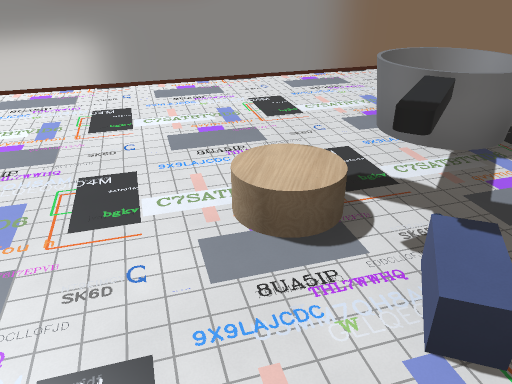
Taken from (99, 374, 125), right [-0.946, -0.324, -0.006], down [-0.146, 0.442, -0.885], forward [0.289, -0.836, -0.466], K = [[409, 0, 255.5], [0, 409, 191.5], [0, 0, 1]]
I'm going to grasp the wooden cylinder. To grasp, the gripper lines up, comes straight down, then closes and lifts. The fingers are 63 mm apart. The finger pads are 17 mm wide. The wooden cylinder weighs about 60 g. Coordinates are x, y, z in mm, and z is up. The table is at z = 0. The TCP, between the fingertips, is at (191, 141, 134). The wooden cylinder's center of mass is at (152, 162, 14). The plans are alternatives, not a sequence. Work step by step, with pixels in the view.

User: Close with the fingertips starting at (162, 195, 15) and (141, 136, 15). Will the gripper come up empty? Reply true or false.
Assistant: Open fingertips: (253, 208) and (315, 169)
Their height above the table: 15 mm
Way in: a finger hits the wooden cylinder at (305, 147).
Answer: true

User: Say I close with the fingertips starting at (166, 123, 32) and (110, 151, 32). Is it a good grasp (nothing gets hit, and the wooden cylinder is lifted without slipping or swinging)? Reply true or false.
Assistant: Open fingertips: (282, 133) and (365, 159)
Their height above the table: 32 mm
Way in: clear.
Between the pads: nothing. They close 4 mm short of it.
Answer: false
